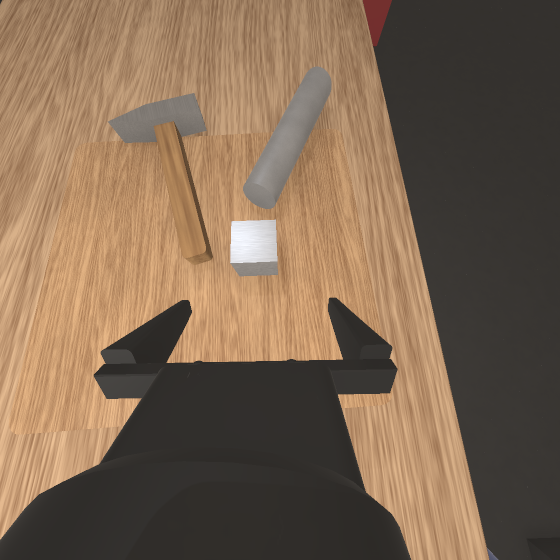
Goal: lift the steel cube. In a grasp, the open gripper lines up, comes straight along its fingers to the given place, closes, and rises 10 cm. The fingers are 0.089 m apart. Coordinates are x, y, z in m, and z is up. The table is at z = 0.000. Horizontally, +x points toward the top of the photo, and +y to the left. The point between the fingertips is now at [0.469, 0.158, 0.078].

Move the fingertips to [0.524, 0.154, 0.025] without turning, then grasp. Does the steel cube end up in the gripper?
Yes

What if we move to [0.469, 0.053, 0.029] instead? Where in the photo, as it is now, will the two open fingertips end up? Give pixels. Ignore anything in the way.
[334, 314] and [434, 312]

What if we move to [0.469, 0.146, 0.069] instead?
[213, 308] and [342, 305]
